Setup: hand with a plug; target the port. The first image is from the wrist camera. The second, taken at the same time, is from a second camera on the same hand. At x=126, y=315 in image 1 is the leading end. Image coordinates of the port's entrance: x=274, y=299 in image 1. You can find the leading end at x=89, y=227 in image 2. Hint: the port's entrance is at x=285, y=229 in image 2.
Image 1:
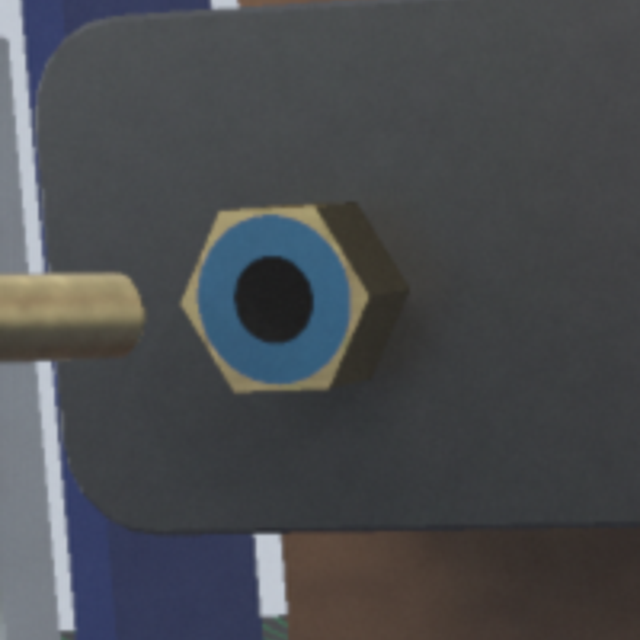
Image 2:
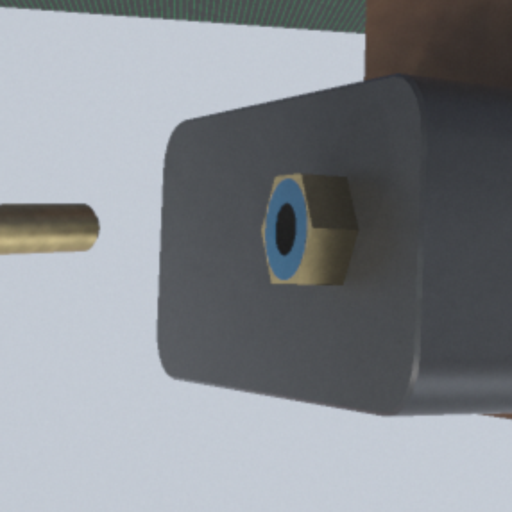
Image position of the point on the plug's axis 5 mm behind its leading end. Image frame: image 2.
x=35, y=228
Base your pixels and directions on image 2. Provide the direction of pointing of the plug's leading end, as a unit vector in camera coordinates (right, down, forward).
[0.55, -0.02, 0.83]
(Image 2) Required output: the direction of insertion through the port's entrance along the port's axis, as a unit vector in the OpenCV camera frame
[0.80, 0.05, 0.59]
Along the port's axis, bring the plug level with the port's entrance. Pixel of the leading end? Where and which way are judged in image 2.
x=275, y=235
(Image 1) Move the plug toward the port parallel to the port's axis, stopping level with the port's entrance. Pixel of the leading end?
x=311, y=288
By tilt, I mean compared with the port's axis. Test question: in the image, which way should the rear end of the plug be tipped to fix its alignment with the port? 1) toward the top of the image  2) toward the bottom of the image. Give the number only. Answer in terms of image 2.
1
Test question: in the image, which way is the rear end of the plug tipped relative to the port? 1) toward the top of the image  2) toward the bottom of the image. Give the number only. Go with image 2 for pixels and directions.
2
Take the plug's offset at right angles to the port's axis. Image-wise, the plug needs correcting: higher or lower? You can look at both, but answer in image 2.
Higher
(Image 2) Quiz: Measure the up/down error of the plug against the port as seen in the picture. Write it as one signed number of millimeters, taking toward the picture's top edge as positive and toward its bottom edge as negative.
-0.6 mm
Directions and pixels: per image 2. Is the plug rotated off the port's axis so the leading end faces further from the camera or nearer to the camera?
further
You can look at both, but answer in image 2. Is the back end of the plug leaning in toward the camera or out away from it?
toward
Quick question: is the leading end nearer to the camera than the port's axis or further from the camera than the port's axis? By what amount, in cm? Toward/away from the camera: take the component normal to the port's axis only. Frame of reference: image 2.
0.22 cm further
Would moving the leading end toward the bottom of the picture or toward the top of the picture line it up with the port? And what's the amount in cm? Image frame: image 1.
0.03 cm down
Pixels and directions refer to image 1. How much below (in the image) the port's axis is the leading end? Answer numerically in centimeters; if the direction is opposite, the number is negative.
-0.03
